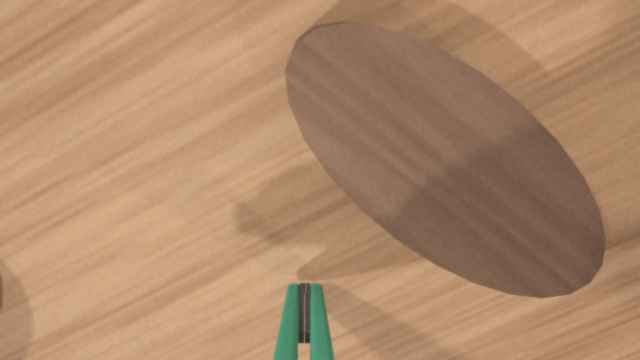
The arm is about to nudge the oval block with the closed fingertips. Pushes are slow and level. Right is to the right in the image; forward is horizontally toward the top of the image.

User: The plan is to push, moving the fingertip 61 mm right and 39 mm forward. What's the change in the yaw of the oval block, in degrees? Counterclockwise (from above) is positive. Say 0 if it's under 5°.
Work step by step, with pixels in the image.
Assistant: The push goes from (305, 288) to (462, 199).
In the image, it goes mostly right.
The center of mass is at (443, 161). Projected to the push's height, it's at (437, 155).
The push's line passes below the center of mass.
Pushing right, below the center of mass, turns it counterclockwise.
Answer: 25

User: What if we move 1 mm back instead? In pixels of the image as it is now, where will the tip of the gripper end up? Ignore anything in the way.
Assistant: (305, 290)
